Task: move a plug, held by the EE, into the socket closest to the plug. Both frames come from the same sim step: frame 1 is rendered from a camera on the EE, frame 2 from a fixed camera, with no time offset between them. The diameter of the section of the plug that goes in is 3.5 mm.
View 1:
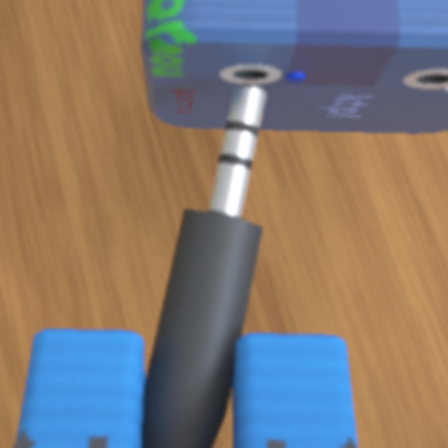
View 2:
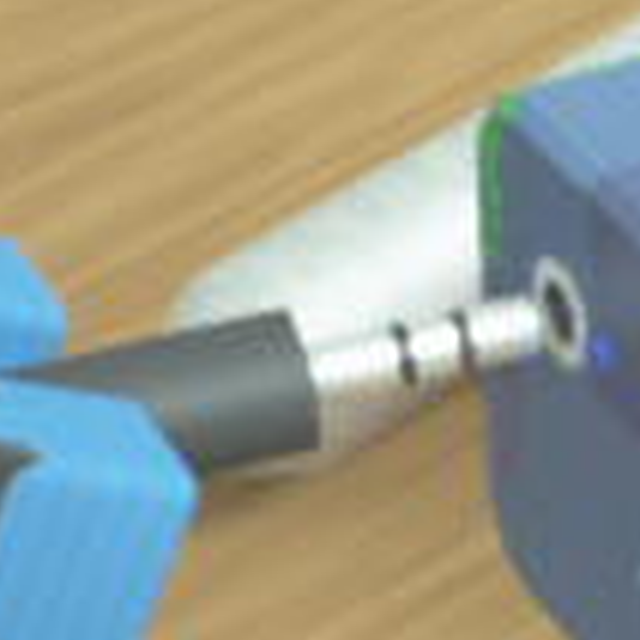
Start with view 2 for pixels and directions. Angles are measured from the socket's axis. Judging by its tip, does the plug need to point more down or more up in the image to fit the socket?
up
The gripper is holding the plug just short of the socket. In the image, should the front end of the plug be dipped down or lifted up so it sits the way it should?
up
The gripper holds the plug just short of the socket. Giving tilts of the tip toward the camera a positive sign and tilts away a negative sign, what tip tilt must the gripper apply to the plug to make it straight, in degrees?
-12°
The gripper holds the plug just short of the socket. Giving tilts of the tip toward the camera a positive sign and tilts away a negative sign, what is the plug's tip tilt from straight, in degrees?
+12°
